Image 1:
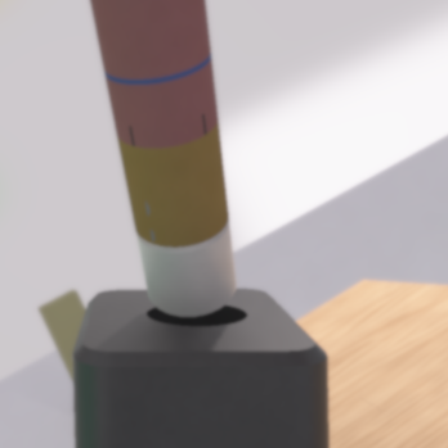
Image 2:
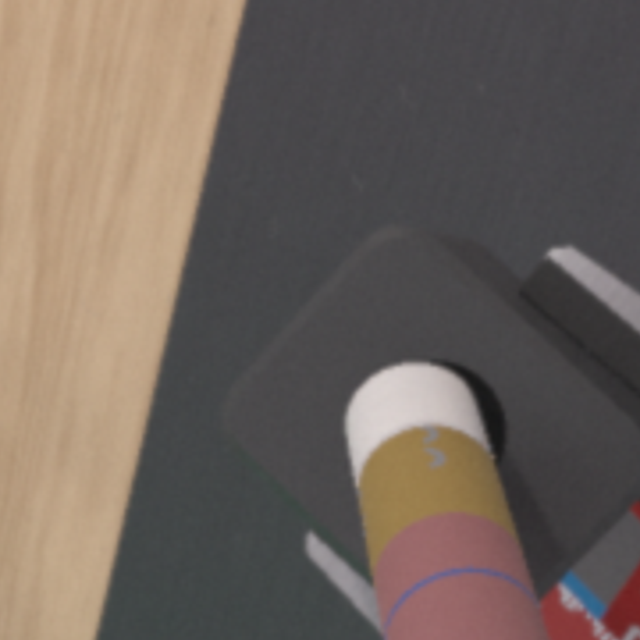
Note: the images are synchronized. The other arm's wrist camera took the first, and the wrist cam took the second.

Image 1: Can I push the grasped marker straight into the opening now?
Not yet. Swing the grasped marker's rear end 6° to the right and 29° further from the camera, pivoting on its leading end. Move the grasped marker 1 mm to the right and 3 mm nearer to the camera. Then guide it straight in.
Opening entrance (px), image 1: (196, 313)
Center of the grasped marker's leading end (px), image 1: (192, 289)
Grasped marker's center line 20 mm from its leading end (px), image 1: (176, 190)
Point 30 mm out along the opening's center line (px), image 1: (192, 130)
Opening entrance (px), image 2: (435, 430)
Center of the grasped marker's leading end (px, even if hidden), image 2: (410, 417)
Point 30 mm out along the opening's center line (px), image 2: (393, 454)
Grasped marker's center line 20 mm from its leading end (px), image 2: (433, 512)
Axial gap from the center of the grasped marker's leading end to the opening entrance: 3 mm
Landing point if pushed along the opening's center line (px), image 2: (415, 415)
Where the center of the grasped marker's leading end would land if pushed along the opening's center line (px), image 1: (192, 309)

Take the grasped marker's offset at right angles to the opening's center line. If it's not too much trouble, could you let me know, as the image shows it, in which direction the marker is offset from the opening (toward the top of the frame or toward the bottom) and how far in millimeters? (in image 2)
Toward the top of the frame, 2 mm

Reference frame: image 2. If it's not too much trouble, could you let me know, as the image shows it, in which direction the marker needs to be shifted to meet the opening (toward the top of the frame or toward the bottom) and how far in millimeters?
Toward the bottom of the frame, 2 mm
